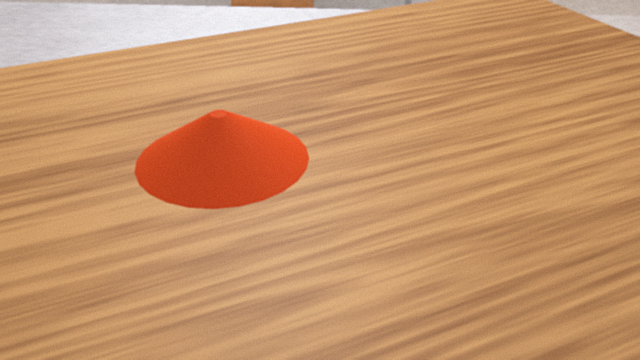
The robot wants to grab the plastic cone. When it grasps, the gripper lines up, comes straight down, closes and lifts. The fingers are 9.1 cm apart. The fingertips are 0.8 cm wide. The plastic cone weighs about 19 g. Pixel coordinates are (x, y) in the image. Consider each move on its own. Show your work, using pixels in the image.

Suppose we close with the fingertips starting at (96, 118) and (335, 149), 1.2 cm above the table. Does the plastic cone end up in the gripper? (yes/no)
Way in: clear.
The fingers overlap it by 0.7 cm from their tips.
They meet a corner or a slope.
That's too steep for friction to hold.
Answer: no

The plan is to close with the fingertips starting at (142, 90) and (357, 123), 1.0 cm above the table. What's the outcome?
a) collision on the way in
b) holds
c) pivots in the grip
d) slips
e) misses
Way in: clear.
Between the pads: nothing. They close 0.3 cm short of it.
Answer: e
